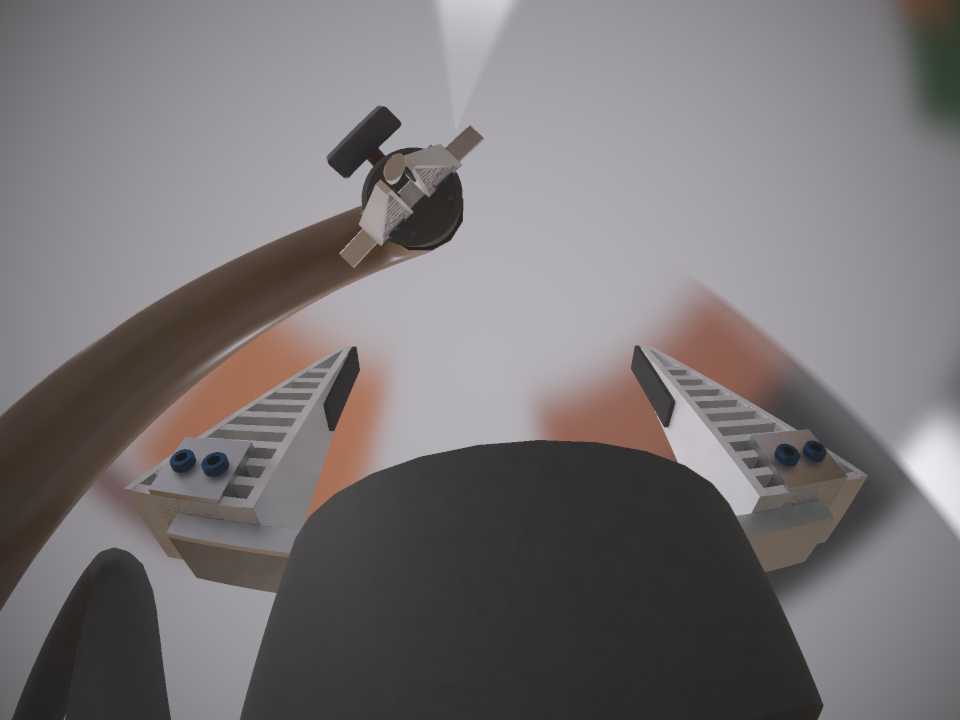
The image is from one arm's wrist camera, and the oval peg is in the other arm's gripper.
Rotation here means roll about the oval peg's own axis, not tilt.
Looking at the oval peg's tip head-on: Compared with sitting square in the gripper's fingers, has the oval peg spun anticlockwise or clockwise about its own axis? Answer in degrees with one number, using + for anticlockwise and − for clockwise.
16
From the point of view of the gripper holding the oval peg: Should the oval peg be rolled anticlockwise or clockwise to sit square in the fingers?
anticlockwise
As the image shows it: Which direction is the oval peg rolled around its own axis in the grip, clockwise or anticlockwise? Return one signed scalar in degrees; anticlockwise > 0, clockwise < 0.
16
